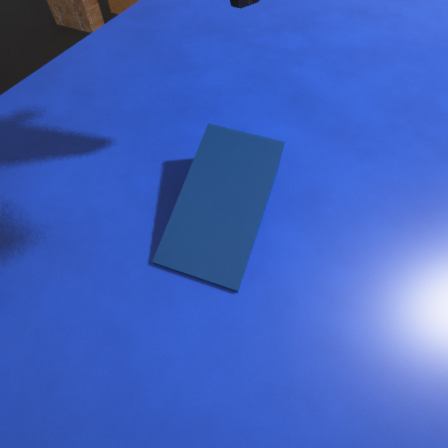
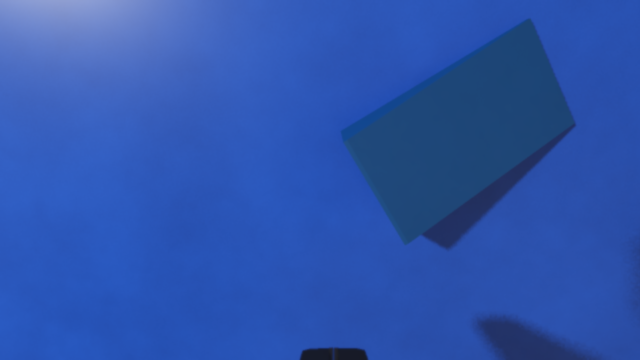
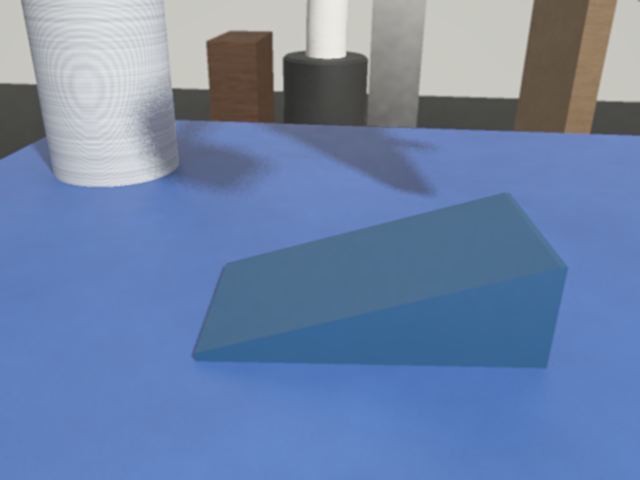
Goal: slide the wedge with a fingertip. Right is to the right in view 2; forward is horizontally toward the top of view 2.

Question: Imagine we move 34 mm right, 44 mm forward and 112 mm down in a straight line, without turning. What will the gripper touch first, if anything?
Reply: The wedge
